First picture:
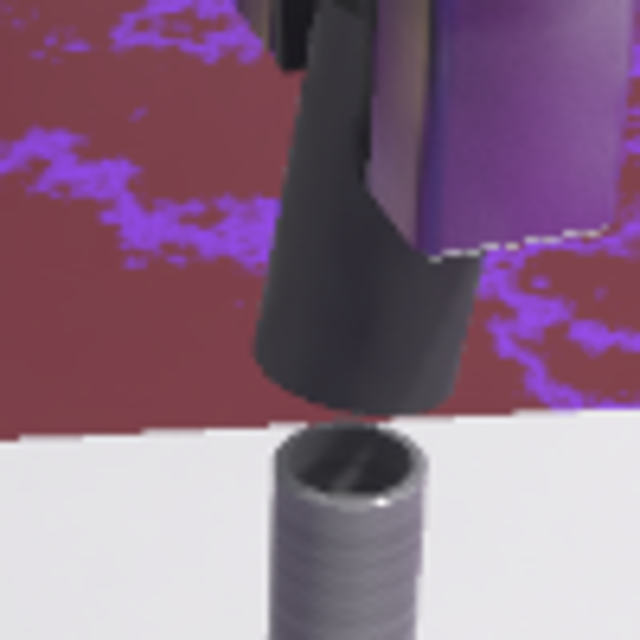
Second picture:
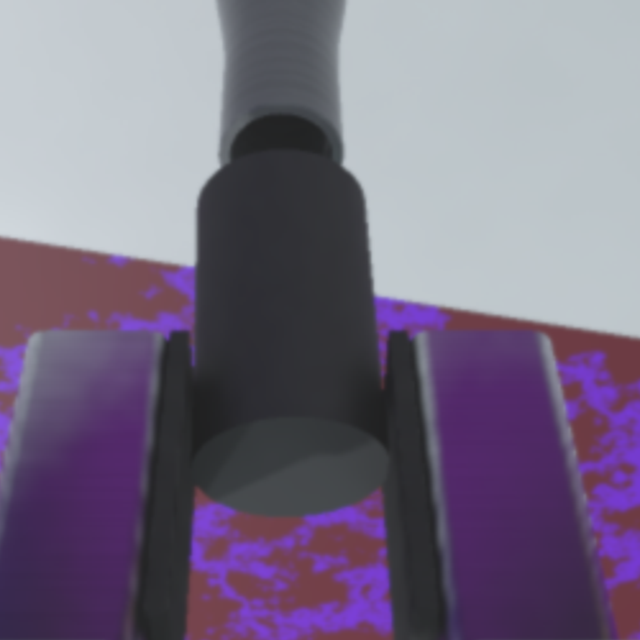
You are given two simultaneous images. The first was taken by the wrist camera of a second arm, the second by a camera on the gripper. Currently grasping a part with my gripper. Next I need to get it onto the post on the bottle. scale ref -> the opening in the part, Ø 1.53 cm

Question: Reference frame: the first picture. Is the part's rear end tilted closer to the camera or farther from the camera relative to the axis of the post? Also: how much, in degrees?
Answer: Farther, 5°
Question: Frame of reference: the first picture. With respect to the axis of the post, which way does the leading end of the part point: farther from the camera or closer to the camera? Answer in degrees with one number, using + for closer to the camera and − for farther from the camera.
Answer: +5
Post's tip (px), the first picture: (349, 460)
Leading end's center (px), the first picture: (352, 368)
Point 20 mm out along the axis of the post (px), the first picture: (359, 254)
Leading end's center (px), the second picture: (281, 207)
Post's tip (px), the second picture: (281, 156)
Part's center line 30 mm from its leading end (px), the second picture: (290, 452)
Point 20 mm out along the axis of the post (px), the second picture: (281, 274)
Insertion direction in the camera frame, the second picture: [0.00, -0.66, 0.75]
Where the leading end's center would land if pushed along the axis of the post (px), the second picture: (281, 155)
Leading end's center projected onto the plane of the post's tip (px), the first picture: (348, 461)
